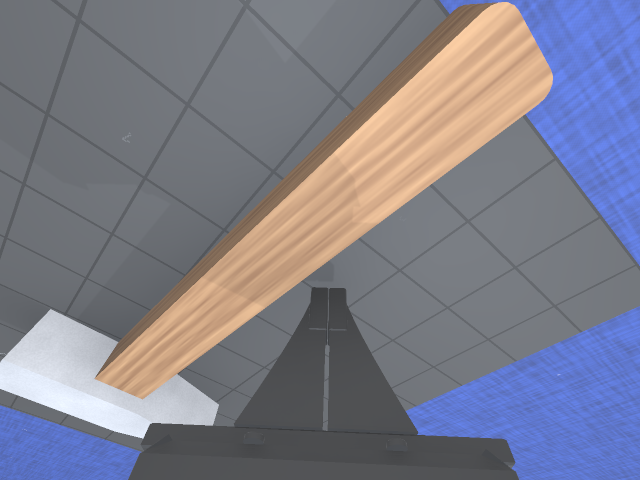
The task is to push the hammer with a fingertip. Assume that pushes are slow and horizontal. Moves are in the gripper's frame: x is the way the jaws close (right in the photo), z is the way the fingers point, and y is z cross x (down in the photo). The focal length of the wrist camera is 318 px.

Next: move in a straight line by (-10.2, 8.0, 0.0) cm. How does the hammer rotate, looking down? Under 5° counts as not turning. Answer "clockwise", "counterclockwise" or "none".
clockwise
